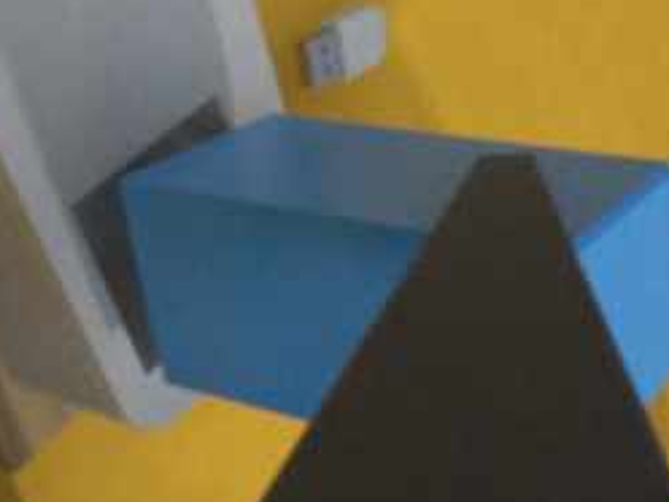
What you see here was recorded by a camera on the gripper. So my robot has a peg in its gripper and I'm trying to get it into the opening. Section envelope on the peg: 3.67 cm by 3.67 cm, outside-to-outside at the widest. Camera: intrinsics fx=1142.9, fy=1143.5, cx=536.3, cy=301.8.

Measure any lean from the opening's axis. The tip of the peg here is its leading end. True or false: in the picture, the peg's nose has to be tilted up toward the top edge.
True
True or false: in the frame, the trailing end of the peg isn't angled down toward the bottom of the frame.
True
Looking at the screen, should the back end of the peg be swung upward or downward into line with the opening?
downward
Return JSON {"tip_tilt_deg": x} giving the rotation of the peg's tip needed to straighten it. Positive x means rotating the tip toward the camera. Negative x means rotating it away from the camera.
{"tip_tilt_deg": 3}
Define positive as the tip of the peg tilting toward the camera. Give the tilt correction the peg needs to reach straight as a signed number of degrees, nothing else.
3
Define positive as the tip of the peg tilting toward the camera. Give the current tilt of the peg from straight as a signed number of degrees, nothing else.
-3
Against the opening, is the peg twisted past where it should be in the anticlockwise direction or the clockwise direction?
clockwise
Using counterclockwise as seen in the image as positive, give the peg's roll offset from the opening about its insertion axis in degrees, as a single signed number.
-13
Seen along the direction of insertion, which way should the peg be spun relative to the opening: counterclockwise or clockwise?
It should be spun counterclockwise.
